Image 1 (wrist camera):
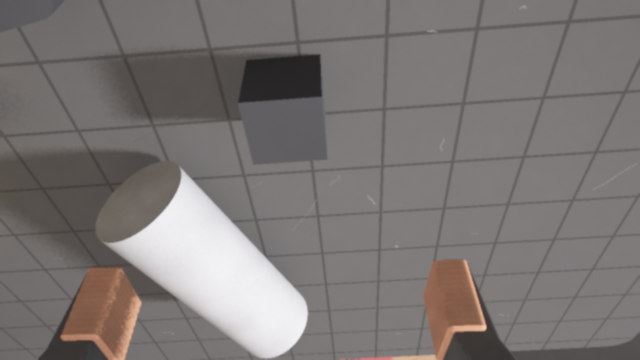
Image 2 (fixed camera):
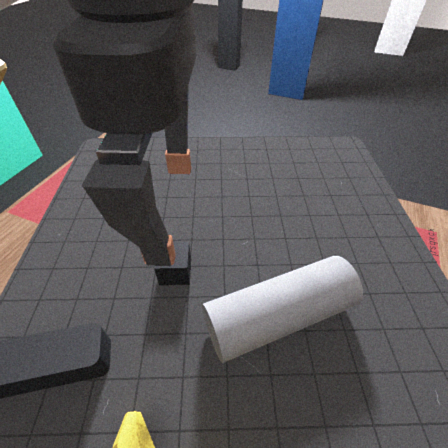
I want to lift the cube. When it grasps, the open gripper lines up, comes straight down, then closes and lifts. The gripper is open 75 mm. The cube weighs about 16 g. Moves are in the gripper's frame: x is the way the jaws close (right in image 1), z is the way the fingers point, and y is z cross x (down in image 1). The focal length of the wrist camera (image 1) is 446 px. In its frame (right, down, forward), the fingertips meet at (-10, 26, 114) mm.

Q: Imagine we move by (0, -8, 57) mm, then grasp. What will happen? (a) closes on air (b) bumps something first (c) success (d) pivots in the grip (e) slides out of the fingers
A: c
